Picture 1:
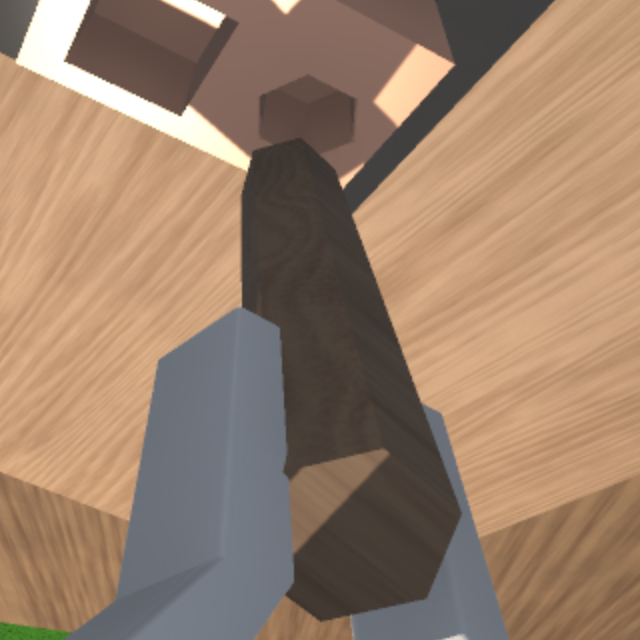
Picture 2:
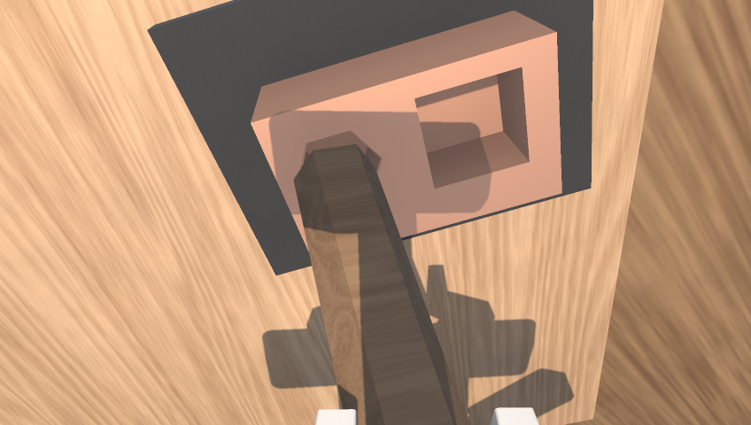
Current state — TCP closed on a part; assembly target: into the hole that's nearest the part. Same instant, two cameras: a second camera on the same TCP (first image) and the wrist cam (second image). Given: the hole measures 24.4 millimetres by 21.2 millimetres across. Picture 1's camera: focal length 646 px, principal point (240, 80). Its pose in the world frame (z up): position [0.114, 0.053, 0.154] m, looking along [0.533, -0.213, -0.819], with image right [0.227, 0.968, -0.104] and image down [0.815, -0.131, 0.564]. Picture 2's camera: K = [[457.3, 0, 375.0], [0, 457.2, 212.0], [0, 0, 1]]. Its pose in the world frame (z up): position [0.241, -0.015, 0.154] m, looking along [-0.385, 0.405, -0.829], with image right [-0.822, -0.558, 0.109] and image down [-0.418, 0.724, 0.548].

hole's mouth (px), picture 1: (306, 120)
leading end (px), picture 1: (288, 181)
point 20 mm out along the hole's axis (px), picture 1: (304, 181)
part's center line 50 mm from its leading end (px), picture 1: (313, 325)
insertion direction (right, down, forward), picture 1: [0.10, -0.56, 0.82]
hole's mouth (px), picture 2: (340, 171)
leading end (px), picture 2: (334, 173)
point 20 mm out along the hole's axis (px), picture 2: (343, 208)
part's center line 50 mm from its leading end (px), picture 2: (390, 362)
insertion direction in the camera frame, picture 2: [-0.11, -0.55, 0.83]
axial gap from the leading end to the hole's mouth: 13.9 mm
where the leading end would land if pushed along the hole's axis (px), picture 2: (333, 149)
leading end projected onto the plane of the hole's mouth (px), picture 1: (290, 140)
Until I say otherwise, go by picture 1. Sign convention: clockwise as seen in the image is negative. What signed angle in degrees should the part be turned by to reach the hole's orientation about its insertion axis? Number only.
15
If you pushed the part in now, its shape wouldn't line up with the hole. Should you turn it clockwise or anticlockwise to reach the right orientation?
Turn it anticlockwise.
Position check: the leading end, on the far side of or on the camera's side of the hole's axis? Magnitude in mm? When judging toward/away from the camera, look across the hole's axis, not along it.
far side, 6.1 mm
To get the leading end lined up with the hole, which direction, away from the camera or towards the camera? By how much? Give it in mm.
towards, 6.1 mm
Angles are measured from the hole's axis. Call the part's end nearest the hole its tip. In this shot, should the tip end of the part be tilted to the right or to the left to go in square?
It should be tilted to the right.
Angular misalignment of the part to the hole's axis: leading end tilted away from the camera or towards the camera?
away
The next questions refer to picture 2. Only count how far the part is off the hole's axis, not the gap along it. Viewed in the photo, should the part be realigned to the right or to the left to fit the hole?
Right
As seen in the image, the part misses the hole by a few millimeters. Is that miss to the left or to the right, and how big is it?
To the left, 1.5 mm
